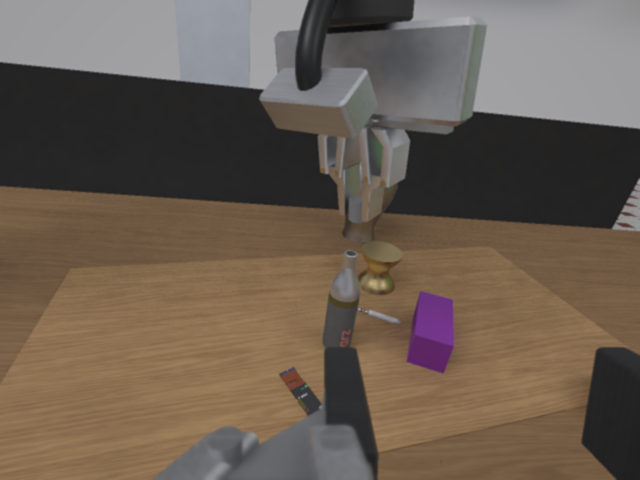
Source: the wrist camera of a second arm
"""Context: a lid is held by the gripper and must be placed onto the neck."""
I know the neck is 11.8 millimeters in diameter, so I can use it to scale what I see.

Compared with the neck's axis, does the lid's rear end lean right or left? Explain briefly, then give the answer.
Lower end at (358, 218)
10 mm back along its center line: (358, 207)
If it were straight, that would be at (360, 207)
The difference has a component of 1.6 px left
At about 1.21 px/mm, that's 1.6 / 1.21 = 1.3 mm
Its rear end leans asin(1.3 / 10) = 7° that way, so its lower end points right
Final answer: left
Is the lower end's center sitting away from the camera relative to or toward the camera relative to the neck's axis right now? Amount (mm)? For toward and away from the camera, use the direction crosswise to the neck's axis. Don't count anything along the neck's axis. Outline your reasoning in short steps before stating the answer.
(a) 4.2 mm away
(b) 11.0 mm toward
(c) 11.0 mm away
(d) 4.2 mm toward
Lower end at (358, 218), neck at (351, 253)
Gap along the axis ≈ 36.5 mm
Pushed straight on, it lands at (352, 255)
Its miss has a component of 2.3 px toward the camera
Scale that way ≈ 0.55 px/mm
Offset = 2.3 / 0.55 = 4.2 mm
Final answer: d
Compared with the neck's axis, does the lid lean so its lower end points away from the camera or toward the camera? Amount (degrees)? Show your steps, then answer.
If it were straight, the lid would be seen about 67° from end-on
It's seen about 65° from end-on
Its rear end leans 67 - 65 = 2° toward the camera, so its lower end points away from the camera
Final answer: 2 degrees away
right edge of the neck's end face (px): (357, 254)
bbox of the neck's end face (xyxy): [344, 250, 357, 256]
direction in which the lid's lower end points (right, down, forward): [0.03, 0.88, 0.48]
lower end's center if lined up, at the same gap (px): (357, 216)
